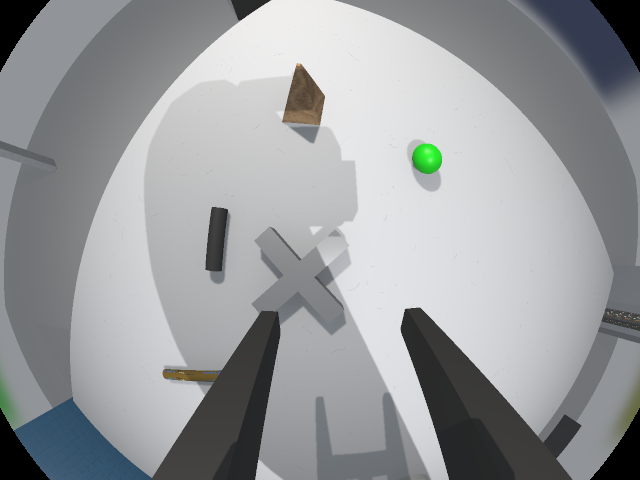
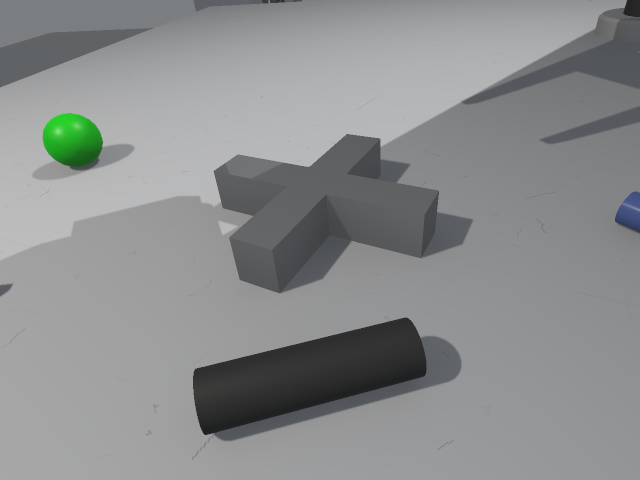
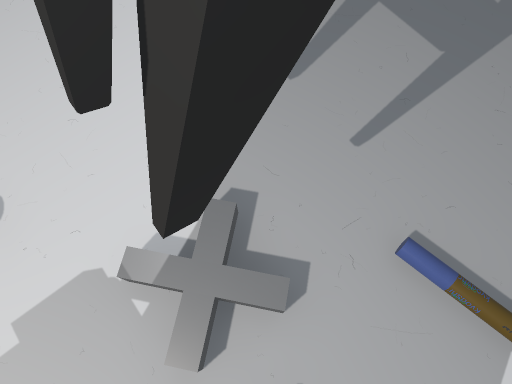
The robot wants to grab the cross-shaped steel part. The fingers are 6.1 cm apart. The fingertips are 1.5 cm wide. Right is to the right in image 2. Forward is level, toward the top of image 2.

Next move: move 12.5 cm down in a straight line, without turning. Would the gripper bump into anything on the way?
Yes.
